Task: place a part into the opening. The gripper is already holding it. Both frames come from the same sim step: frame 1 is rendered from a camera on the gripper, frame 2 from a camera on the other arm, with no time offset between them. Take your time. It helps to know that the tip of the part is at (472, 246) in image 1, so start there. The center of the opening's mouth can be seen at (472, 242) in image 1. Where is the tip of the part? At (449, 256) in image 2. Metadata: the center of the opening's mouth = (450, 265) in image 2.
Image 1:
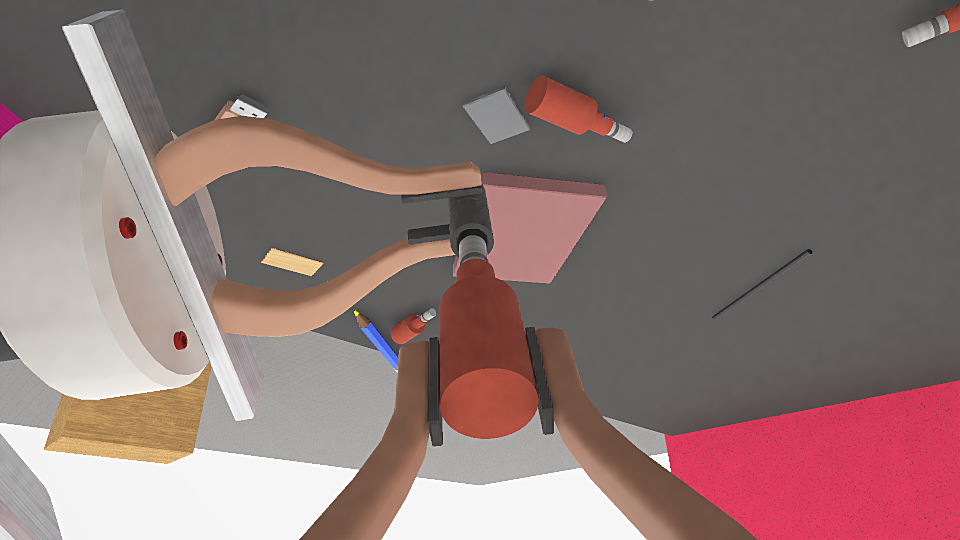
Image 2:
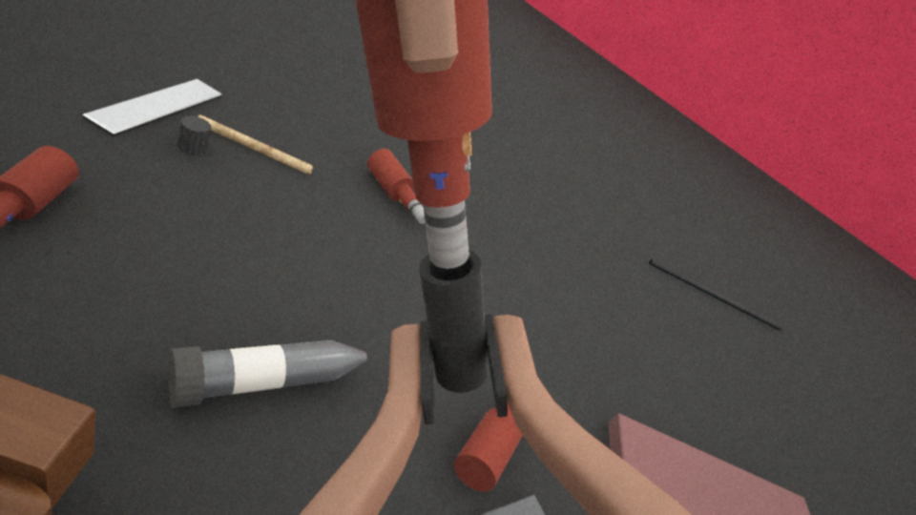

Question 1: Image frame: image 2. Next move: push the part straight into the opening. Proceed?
Yes. It's lined up and straight, so slide it straight in.
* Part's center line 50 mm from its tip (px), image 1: (487, 384)
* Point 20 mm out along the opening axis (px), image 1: (476, 285)
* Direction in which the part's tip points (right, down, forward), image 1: [-0.05, -0.54, 0.84]
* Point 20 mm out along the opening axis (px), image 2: (439, 167)
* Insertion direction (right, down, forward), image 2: [0.08, 0.79, 0.61]
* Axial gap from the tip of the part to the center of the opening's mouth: 2.0 mm
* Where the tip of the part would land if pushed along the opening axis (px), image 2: (450, 265)
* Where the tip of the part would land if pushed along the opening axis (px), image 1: (472, 242)
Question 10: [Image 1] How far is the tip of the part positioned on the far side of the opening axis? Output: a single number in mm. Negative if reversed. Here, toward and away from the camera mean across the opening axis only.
0.0
